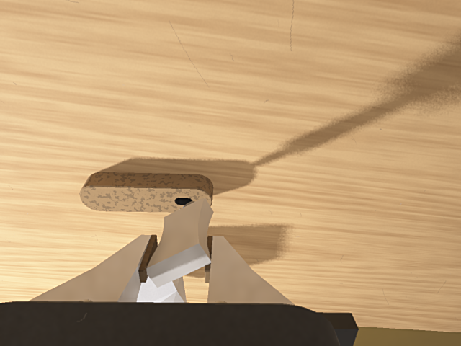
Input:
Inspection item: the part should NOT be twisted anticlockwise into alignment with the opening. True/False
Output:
True
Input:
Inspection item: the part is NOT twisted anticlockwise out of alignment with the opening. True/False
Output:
False
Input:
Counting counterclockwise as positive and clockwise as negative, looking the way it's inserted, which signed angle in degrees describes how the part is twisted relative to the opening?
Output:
29°
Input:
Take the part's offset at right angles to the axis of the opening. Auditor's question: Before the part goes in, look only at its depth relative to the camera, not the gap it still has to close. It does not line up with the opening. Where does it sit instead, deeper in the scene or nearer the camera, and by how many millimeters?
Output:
Nearer the camera, 3 mm
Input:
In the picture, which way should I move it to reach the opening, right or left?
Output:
left
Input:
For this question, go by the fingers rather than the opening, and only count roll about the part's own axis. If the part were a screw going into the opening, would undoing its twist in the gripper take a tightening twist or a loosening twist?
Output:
It would take a tightening twist of 29 degrees.
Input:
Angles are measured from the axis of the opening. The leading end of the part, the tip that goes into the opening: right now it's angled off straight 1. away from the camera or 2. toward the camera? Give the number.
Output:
1
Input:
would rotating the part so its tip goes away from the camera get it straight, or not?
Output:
no
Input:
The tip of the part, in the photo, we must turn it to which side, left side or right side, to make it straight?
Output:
left
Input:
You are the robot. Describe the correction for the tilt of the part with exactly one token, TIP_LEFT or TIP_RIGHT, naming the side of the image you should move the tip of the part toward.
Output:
TIP_LEFT
